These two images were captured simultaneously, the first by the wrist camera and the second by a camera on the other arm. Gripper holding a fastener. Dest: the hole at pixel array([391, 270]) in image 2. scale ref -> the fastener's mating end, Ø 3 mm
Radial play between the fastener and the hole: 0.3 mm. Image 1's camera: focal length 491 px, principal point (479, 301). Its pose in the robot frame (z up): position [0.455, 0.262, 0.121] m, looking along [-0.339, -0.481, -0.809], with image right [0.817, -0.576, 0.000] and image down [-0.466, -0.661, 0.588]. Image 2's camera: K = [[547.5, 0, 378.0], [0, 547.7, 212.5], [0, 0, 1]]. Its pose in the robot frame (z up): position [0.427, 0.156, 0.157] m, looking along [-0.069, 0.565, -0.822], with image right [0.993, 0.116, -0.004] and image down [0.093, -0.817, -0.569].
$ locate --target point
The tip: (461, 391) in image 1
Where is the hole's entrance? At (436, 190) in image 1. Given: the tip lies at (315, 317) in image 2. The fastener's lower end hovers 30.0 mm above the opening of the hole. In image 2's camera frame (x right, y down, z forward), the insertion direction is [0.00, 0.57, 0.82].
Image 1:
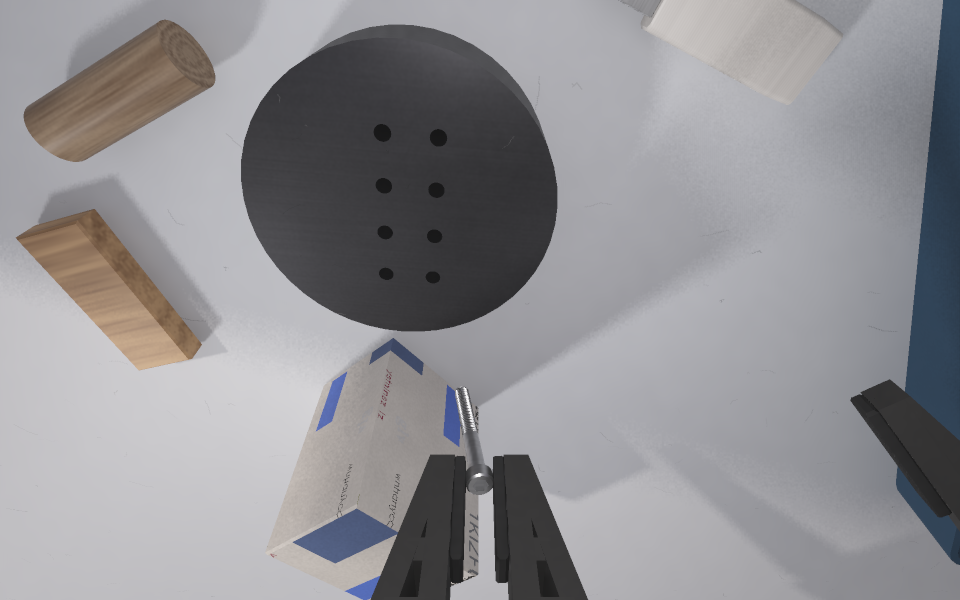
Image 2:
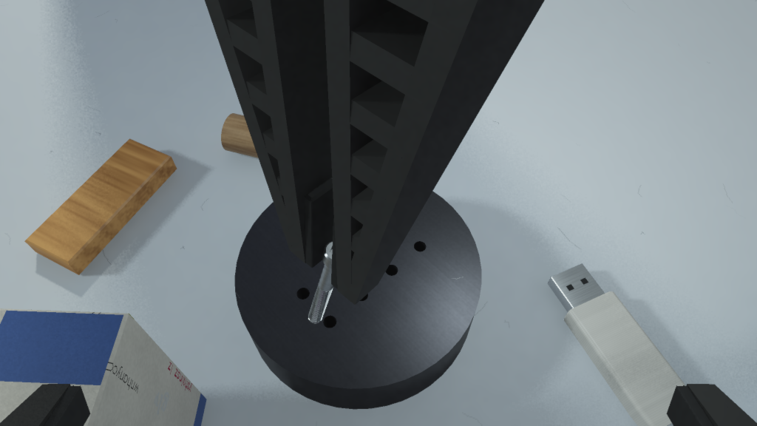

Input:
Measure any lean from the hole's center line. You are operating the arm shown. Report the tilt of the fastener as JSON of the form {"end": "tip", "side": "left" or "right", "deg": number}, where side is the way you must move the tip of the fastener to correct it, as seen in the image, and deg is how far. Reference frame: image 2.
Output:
{"end": "tip", "side": "right", "deg": 14}
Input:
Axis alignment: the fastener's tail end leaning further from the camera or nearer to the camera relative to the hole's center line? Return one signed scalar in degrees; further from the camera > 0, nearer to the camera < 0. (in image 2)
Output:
+1
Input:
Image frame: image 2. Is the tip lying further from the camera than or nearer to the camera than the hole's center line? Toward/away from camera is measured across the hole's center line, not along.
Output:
nearer
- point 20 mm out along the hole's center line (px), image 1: (428, 233)
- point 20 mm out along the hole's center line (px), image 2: (392, 232)
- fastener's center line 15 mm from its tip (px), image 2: (326, 282)
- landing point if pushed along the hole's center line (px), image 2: (326, 365)
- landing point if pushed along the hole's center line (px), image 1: (465, 306)
